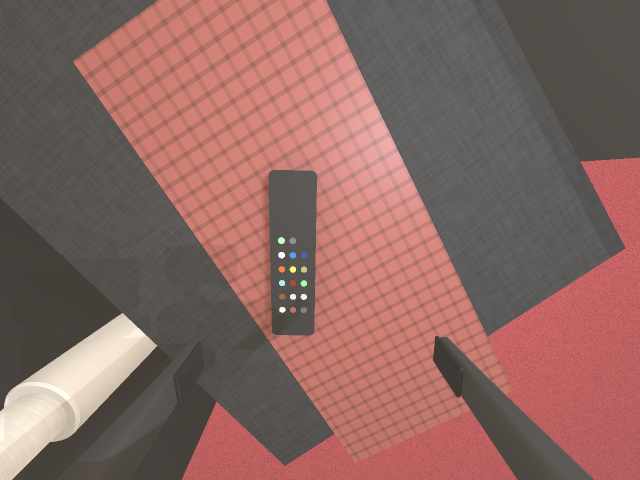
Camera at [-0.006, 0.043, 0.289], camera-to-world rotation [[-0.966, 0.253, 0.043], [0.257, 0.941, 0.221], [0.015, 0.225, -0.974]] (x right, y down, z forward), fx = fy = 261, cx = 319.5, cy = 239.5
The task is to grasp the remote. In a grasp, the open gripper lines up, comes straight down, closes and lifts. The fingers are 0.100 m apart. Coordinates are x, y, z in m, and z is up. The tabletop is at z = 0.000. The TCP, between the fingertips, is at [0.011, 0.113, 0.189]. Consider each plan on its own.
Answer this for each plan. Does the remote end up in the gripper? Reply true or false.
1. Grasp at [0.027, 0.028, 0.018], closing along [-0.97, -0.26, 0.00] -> false
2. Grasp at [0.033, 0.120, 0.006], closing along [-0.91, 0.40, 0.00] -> true
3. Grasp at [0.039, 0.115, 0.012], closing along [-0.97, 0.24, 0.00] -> true
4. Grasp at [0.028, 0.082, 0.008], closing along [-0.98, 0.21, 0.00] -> true
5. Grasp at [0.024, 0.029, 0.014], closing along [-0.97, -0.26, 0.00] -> false
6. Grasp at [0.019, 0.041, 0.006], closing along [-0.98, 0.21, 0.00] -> true
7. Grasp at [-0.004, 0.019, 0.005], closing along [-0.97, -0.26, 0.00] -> false
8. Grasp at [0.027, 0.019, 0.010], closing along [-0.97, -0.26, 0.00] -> false
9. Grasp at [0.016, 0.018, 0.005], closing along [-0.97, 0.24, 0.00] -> false
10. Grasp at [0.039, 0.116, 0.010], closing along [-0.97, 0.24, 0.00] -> true
